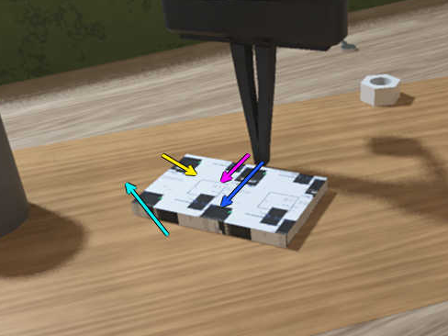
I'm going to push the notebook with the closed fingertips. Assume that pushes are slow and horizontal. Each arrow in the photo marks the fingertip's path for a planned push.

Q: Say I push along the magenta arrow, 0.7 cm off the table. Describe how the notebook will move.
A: It slides, and turns counterclockwise by about 10° (seen from above).
